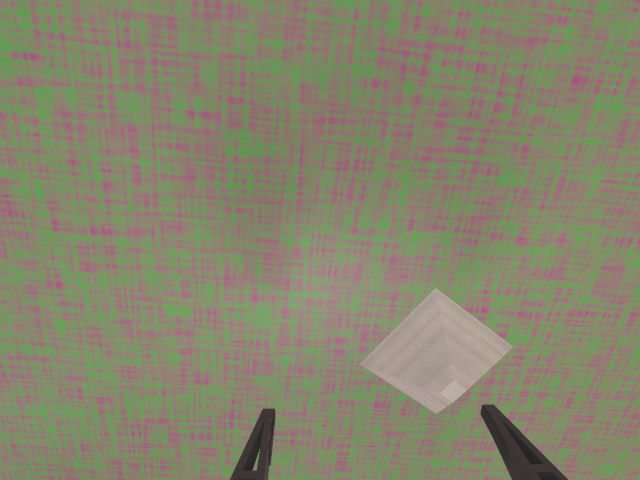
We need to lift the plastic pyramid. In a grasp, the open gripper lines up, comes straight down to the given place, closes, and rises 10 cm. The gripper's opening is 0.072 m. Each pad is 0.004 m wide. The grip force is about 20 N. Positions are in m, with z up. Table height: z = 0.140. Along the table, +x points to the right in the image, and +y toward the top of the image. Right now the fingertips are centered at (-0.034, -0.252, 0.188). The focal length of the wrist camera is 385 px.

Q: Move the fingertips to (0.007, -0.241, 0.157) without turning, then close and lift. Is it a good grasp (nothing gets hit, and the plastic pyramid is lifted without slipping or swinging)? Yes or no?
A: No

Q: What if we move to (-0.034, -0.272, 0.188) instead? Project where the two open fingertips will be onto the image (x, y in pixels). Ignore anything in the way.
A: (277, 454) and (472, 450)

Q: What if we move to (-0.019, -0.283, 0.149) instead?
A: (318, 397) and (469, 394)

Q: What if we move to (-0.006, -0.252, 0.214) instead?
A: (368, 479) and (614, 474)

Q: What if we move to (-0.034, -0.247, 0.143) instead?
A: (283, 325) and (440, 323)
